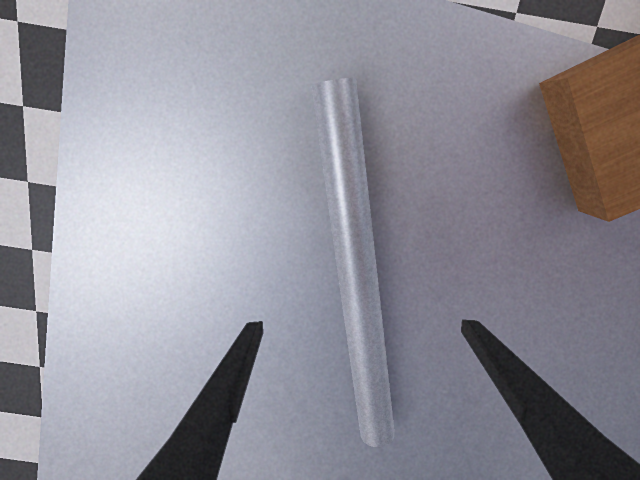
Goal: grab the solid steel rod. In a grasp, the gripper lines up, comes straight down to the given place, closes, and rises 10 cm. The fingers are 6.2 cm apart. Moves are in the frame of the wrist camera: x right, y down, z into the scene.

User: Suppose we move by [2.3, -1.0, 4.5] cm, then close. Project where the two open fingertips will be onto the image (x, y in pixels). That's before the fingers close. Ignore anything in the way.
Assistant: [331, 280] and [476, 279]

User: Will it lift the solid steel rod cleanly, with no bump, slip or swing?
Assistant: Yes.

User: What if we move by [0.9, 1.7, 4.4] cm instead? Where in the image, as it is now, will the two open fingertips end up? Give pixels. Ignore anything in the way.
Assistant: [298, 343] and [444, 342]

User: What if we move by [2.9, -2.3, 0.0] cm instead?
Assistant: [353, 254] and [552, 251]

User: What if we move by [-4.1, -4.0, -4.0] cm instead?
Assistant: [43, 179] and [332, 174]

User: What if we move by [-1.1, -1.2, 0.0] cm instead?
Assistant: [228, 287] and [425, 286]
